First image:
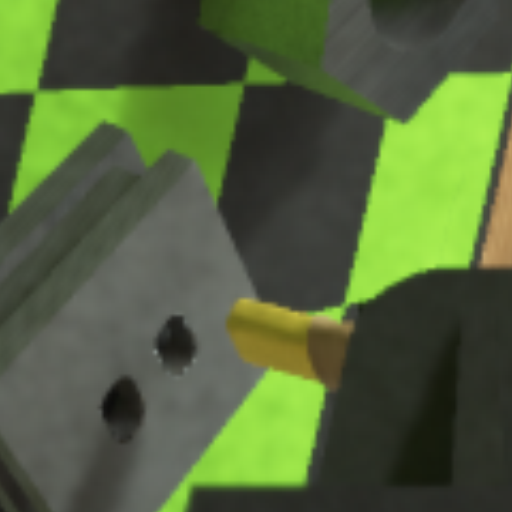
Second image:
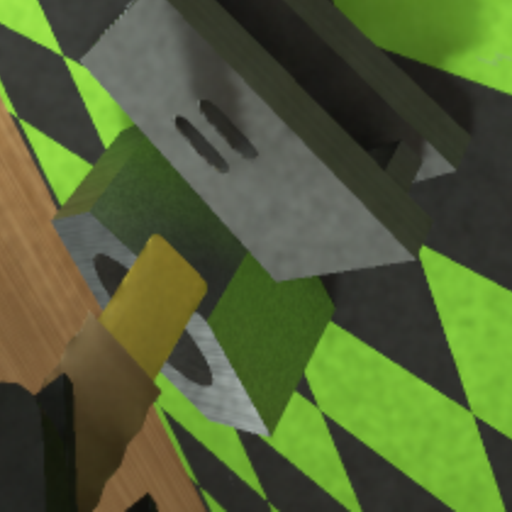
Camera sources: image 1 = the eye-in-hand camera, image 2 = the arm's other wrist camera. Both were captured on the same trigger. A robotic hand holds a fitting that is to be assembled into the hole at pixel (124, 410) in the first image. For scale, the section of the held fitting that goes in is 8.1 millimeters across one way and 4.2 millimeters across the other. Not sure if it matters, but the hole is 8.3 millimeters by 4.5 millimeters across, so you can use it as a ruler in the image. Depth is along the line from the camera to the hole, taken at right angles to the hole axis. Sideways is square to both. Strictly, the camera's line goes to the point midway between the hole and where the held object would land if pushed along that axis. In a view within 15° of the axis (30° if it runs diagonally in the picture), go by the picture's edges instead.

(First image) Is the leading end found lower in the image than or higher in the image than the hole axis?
Higher
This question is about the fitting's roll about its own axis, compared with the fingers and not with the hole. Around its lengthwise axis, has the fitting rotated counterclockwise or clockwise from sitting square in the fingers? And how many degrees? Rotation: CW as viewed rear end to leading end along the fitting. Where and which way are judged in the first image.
Counterclockwise, 21°
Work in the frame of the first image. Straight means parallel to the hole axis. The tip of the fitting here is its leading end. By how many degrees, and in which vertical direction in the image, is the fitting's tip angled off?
9° down
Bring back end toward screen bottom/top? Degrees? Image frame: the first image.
Toward screen bottom, 9°
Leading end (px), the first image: (243, 329)
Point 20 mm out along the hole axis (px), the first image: (258, 490)
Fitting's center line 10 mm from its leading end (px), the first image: (319, 350)
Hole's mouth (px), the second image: (227, 130)
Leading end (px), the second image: (180, 259)
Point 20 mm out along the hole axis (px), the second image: (122, 283)
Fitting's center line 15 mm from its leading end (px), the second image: (102, 388)
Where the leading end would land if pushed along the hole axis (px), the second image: (227, 187)
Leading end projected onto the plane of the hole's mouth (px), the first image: (177, 295)
